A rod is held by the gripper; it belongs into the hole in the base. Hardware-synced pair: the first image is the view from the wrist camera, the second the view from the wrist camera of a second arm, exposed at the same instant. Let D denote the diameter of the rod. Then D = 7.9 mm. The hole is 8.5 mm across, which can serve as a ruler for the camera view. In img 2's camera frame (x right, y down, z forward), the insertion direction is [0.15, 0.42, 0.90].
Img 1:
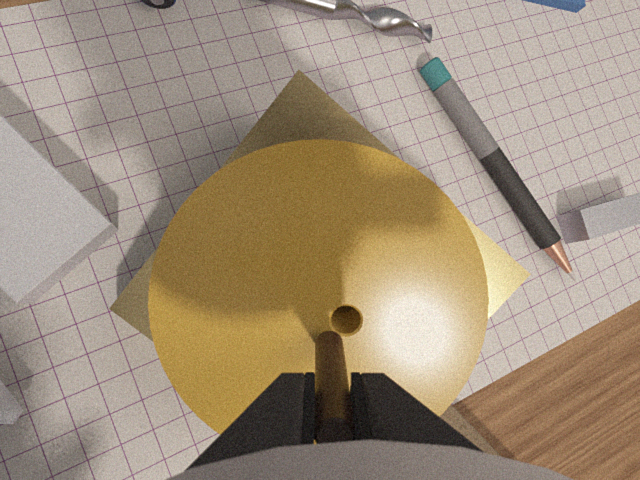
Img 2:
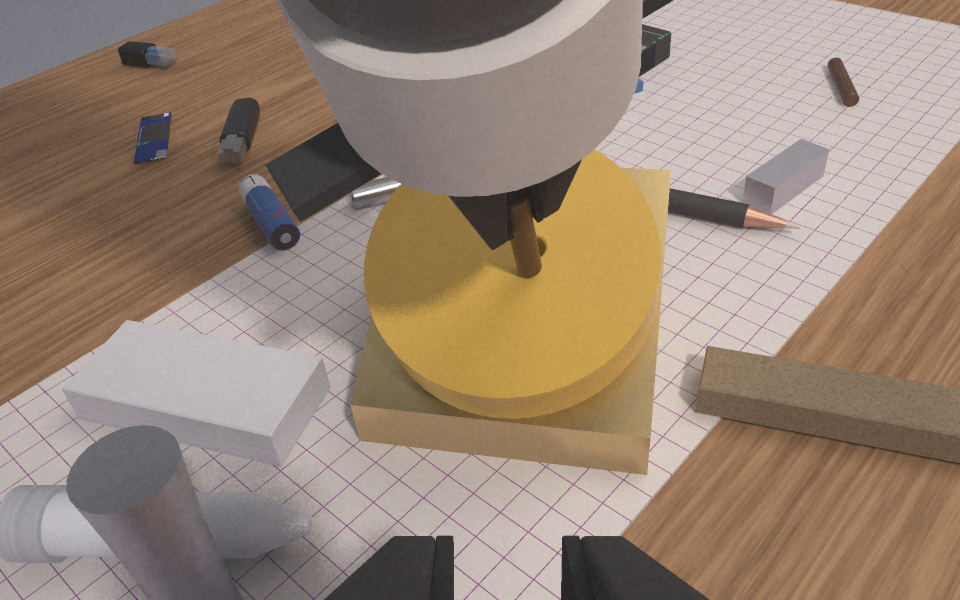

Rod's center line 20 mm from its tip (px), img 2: [522, 236]
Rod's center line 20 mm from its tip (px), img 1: [331, 376]
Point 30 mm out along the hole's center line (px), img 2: [522, 198]
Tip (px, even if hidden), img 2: [529, 266]
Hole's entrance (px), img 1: [346, 320]
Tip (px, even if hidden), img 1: [329, 343]
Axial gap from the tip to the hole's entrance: 1.5 mm
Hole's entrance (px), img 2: [532, 247]
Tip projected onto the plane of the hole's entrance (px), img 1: [329, 340]

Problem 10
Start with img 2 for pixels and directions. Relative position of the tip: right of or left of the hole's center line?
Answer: Left

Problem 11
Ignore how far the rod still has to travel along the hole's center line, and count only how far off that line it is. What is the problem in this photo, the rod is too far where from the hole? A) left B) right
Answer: A
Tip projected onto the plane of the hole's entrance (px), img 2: [530, 268]

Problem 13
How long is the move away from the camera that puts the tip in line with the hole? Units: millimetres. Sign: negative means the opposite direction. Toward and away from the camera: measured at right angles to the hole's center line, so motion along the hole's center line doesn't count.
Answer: 7.5
